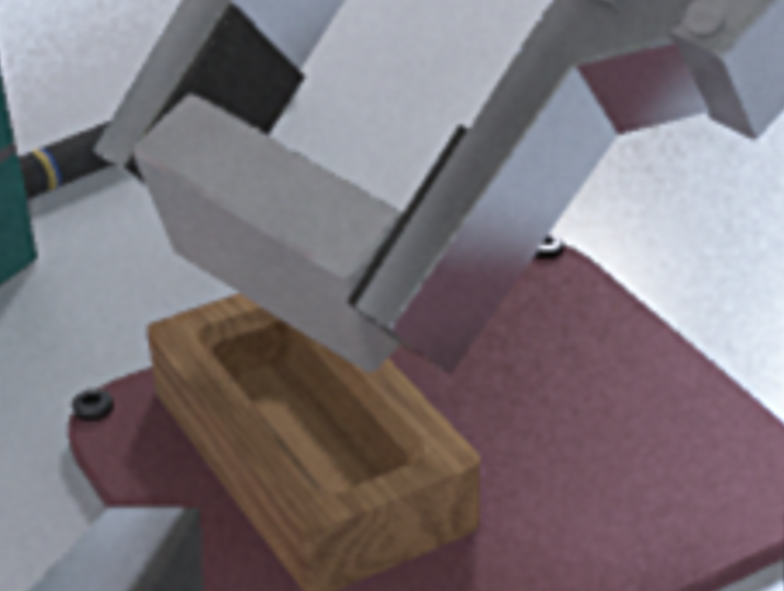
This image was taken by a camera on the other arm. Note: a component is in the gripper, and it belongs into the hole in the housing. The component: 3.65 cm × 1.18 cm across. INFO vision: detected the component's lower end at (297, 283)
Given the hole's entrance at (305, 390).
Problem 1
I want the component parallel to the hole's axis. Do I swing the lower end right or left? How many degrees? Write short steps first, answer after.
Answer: Lower end at (297, 283)
20 mm back along its center line: (266, 188)
If it were straight, that would be at (286, 154)
The difference has a component of 22.3 px left
At about 8.01 px/mm, that's 22.3 / 8.01 = 2.8 mm
Its top leans asin(2.8 / 20) = 8° that way, so its lower end points right
Final answer: Left, 8°

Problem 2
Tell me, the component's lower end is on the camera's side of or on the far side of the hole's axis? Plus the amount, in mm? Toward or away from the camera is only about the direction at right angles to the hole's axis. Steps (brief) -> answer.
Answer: Lower end at (297, 283), hole at (305, 390)
Gap along the axis ≈ 12.4 mm
Pushed straight in, it lands at (303, 356)
Its miss has a component of 33.8 px away from the camera
Scale that way ≈ 4.48 px/mm
Offset = 33.8 / 4.48 = 7.5 mm
Final answer: Far side, 7.5 mm

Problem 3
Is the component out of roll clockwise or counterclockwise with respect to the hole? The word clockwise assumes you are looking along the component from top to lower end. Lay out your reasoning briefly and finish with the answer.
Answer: Across its lower end, its midline runs from (271, 309) to (322, 257)
Matched to the hole, that would run from (263, 302) to (330, 264)
So it's rolled about 20° counterclockwise
Final answer: Counterclockwise

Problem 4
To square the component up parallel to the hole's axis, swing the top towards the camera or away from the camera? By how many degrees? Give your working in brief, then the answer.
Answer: If it were straight, the component would be seen about 55° from end-on
It's seen about 38° from end-on
Its top leans 55 - 38 = 17° towards the camera, so its lower end points away from the camera
Final answer: Away, 17°

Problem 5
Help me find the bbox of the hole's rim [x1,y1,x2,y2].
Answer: [205, 307, 414, 484]

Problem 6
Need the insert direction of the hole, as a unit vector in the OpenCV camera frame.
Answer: [-0.01, 0.77, 0.63]

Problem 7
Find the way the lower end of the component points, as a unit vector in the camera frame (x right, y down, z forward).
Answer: [0.09, 0.53, 0.84]
